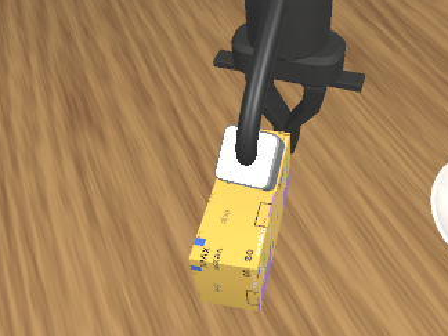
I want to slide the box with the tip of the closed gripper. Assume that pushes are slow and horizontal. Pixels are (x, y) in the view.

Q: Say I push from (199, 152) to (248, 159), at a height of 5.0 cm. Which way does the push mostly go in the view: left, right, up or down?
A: right

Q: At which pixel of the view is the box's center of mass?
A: (246, 214)

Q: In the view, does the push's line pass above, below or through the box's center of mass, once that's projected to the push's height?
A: Above it

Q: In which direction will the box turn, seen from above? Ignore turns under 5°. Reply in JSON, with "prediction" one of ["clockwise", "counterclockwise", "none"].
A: {"prediction": "clockwise"}
